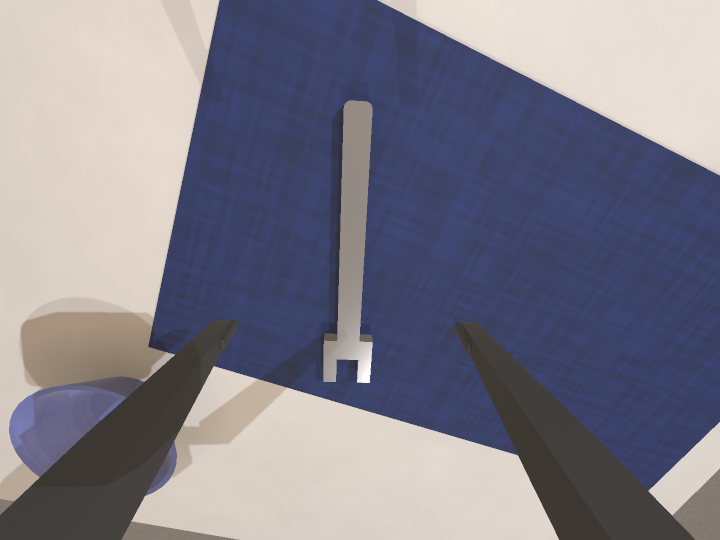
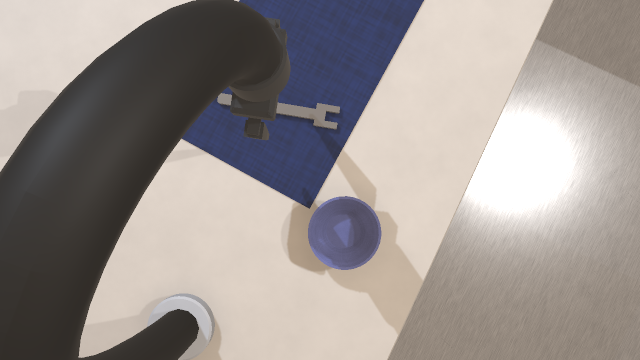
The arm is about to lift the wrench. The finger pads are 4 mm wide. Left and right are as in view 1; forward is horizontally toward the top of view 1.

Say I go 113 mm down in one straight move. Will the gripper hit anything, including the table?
Yes.
